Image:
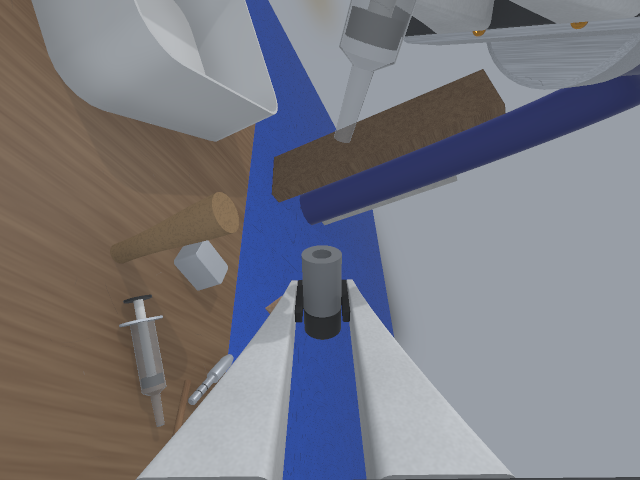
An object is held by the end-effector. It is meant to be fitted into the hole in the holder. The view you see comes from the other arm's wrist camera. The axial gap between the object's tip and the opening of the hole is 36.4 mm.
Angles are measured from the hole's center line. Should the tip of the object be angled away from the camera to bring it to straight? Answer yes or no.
no
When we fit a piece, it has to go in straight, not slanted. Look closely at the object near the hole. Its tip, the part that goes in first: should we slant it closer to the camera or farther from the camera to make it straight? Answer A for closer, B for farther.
A
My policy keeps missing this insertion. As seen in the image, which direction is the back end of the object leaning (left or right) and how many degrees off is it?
Right, 15 degrees
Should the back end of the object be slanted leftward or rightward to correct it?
It should be slanted leftward.
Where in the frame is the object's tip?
(341, 139)
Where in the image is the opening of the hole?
(321, 254)
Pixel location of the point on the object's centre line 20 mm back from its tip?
(364, 64)
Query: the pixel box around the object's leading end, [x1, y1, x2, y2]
[334, 135, 349, 143]
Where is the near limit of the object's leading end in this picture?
(341, 142)
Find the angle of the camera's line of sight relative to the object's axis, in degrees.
72
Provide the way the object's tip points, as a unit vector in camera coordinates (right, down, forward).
[-0.25, 0.79, 0.56]
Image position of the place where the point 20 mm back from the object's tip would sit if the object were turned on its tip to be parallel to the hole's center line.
(342, 60)
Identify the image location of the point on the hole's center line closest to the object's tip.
(320, 139)
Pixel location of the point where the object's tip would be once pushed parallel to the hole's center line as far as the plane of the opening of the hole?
(340, 254)
